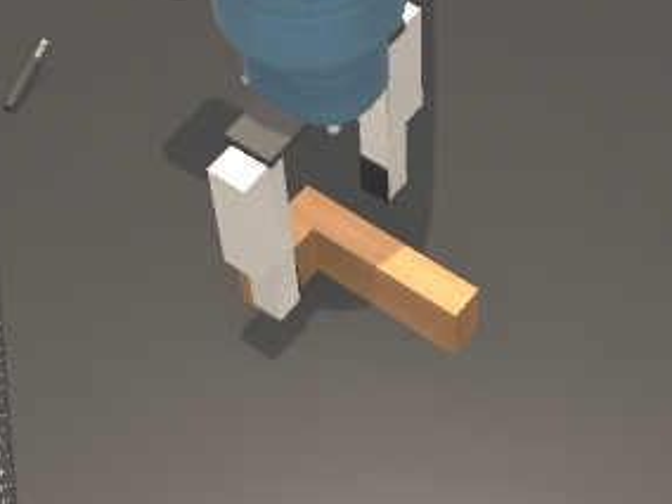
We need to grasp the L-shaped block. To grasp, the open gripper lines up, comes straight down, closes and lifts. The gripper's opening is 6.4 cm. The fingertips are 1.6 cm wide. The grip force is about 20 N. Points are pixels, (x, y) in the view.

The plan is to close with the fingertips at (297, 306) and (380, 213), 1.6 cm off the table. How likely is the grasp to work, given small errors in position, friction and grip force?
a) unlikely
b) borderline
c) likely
c
